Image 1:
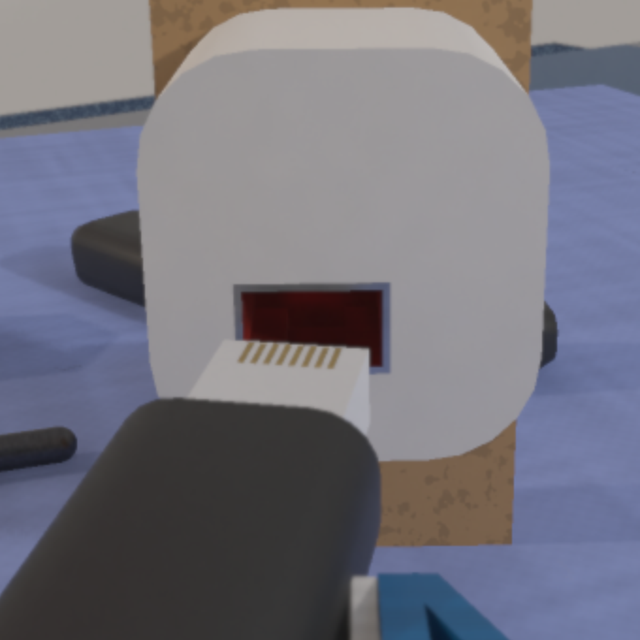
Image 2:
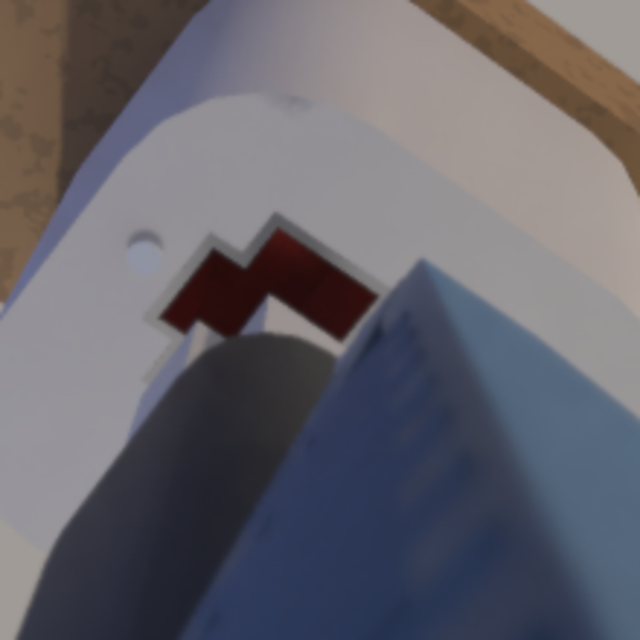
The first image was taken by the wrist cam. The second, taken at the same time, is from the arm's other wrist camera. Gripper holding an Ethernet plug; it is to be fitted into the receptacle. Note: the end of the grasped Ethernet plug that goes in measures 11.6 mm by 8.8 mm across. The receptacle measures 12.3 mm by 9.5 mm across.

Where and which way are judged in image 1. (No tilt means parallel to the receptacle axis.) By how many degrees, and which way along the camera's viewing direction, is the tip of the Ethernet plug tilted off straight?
3.8° toward the camera
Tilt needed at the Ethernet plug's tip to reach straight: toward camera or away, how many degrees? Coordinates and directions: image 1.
Away, 3.8°
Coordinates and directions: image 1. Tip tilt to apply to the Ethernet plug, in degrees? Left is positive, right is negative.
+10.6°
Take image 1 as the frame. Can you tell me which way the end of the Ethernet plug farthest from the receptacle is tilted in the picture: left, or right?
Left
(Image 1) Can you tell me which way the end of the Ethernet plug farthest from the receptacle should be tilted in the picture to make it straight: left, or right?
Right
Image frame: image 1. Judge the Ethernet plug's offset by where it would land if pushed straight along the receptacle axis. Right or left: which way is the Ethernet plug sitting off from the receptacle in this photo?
left
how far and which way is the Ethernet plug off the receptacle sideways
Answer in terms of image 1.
1.0 mm left
